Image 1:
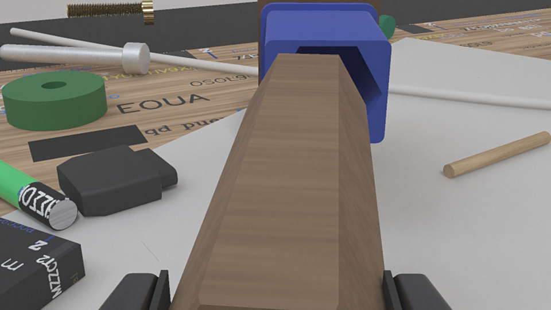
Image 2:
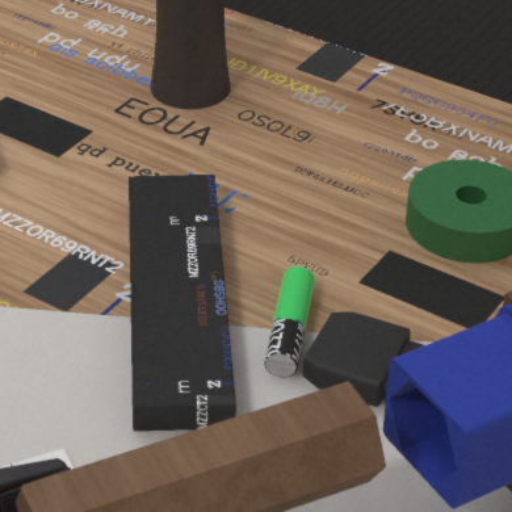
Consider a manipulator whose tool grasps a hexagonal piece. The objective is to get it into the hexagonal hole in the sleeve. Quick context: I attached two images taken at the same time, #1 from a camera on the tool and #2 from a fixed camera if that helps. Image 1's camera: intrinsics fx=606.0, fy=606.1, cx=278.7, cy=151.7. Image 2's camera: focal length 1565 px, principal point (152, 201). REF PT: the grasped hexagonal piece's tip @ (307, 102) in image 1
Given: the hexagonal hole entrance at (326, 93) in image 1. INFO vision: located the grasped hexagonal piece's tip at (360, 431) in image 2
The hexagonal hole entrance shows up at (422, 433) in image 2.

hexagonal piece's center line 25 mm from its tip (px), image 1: (301, 145)
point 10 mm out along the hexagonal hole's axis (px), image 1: (329, 106)
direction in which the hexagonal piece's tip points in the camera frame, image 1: [0.09, -0.42, 0.90]
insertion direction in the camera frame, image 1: [0.00, -0.41, 0.91]
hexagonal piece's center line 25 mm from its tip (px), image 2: (273, 460)
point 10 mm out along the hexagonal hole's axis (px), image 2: (390, 446)
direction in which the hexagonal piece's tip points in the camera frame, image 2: [0.92, -0.25, 0.30]
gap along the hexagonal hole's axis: 15.6 mm
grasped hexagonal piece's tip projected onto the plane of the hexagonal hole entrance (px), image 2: (410, 410)
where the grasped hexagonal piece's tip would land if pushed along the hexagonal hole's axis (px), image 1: (304, 82)
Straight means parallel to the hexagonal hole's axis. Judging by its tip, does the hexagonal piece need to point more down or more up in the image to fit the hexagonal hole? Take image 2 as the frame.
up
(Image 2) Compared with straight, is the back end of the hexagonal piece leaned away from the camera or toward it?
Away from the camera
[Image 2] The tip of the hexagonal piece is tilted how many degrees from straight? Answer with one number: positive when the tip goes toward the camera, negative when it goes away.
+4°
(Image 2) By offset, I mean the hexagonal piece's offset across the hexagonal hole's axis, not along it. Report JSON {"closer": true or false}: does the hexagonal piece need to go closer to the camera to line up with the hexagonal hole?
{"closer": true}
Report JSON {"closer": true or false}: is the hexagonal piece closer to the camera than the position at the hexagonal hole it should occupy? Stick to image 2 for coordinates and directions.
{"closer": false}
